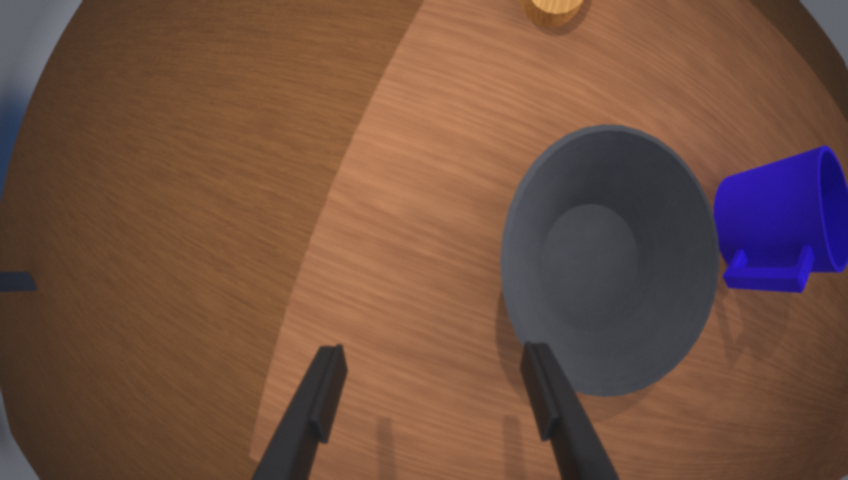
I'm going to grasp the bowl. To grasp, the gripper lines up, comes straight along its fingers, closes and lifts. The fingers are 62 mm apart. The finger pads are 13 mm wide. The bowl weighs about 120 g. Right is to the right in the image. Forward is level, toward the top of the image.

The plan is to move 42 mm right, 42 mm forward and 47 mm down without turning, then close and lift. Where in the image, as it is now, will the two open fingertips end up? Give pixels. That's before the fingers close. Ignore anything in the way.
(455, 245) and (574, 243)

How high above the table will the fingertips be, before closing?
31 mm

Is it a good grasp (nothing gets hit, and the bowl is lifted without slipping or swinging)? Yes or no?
No

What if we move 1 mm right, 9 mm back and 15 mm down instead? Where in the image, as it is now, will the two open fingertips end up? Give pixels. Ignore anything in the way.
(357, 367) and (512, 365)

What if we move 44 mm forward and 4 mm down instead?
(347, 233) and (520, 231)

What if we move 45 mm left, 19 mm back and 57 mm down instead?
(296, 353) and (405, 359)

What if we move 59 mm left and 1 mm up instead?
(210, 341) and (352, 356)

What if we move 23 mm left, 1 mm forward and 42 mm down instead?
(322, 327) and (450, 329)

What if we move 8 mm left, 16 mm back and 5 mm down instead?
(330, 390) and (493, 392)

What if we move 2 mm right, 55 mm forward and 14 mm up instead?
(340, 192) and (541, 190)

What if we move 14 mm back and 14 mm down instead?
(356, 381) and (510, 379)
